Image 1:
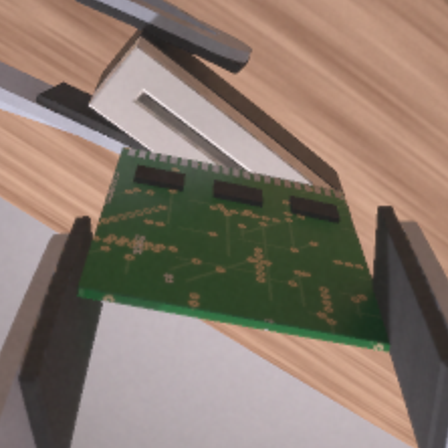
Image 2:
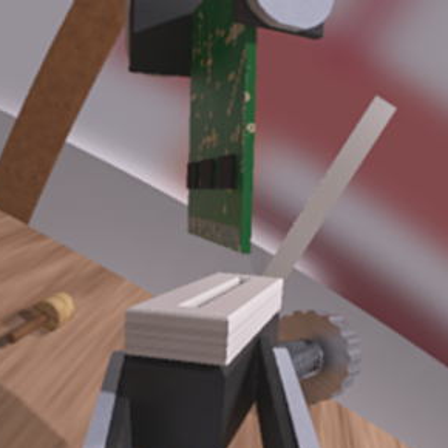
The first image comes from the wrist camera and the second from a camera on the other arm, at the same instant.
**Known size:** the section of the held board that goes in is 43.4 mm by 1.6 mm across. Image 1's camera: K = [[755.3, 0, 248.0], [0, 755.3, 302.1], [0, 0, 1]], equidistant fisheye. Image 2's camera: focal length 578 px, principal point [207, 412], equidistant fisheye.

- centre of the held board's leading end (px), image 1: [233, 171]
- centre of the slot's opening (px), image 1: [225, 160]
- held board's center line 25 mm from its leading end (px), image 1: [235, 230]
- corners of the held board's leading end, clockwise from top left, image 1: [124, 146], [340, 190], [338, 198], [122, 154]
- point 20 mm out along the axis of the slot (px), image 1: [227, 206]
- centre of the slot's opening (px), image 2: [222, 289]
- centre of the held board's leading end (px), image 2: [213, 241]
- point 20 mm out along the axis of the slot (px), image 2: [228, 185]
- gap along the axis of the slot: 9 mm
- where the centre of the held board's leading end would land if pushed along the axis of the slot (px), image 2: [210, 288]
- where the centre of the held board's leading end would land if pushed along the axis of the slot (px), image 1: [232, 153]
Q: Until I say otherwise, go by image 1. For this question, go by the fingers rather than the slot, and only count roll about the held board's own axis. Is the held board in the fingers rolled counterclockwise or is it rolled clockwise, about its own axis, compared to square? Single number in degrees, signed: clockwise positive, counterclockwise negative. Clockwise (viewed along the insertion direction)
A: 15
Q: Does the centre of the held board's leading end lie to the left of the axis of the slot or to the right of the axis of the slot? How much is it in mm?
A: 1 mm right
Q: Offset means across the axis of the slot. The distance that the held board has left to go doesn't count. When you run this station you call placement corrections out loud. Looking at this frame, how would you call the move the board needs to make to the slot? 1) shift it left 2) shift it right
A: 1
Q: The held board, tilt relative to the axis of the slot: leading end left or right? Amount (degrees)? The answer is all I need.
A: 1 degree right
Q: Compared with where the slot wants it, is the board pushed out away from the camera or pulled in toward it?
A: Pulled in
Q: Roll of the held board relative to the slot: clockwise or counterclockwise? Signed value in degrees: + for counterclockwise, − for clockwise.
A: 28
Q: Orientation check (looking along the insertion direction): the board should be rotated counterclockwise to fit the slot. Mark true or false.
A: False
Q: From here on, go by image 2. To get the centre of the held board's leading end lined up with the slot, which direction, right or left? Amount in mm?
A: 2 mm right
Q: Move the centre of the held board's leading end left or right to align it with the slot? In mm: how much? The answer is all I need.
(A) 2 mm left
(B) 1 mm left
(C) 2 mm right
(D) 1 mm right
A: C
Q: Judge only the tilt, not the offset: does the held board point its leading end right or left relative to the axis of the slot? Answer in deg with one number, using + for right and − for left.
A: 2
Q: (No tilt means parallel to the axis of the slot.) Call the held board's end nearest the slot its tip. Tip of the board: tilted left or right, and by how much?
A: Right by 2°
